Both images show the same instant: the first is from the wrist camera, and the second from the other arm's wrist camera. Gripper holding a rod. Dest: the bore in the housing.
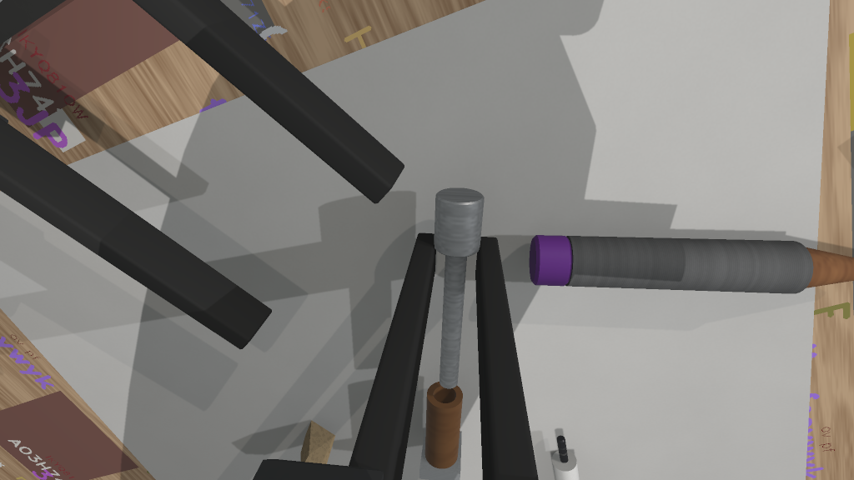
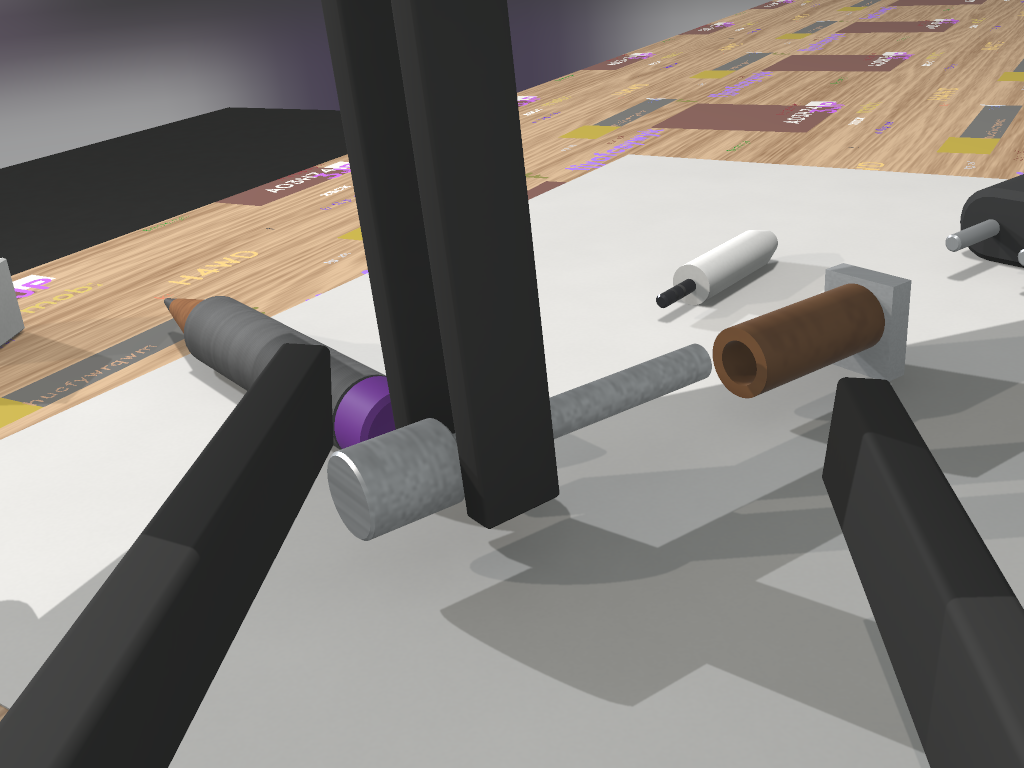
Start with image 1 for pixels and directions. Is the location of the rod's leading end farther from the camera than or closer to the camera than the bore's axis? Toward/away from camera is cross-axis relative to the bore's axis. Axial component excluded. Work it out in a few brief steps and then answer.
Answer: Image 1: tip at (448,381), bore at (444,394)
Image 2: tip at (698,361), bore at (739,363)
Let g be the gap along the axis, d the offset away from image 1's camera, and s the offset to the right in image 1
s ≈ 1.1 mm
In image 1 it looks 4.5 mm out along the axis: 0.69 g + 0.72 d = 4.5
In image 2 it looks -3.1 mm across the axis (down is positive): 0.86 d - 0.51 s = -3.1
Solving: g = 9.6 mm, d = -3.0 mm
Answer: closer
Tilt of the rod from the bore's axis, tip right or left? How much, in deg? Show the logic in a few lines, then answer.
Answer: Tip at (448,381)
50 mm back along its center line: (455,264)
If it were straight, that would be at (455,264)
The difference has a component of 0.1 px left
At about 3.13 px/mm, that's 0.1 / 3.13 = 0.0 mm
Its rear end leans asin(0.0 / 50) = 0° that way
Answer: 0°
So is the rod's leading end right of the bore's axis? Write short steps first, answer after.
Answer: Tip at (448,381), bore at (444,394)
Gap along the axis ≈ 9.5 mm
Pushed straight in, it lands at (447,400)
Its miss has a component of 2.9 px right
Scale that way ≈ 2.59 px/mm
Offset = 2.9 / 2.59 = 1.1 mm
Answer: yes
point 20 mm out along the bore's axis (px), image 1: (447,354)
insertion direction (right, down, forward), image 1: [-0.03, 0.90, 0.44]
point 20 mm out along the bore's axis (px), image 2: (661,394)
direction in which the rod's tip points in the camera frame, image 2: [0.81, -0.29, 0.51]
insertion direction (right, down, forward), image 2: [0.81, -0.29, 0.51]
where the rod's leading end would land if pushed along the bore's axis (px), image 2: (734,347)
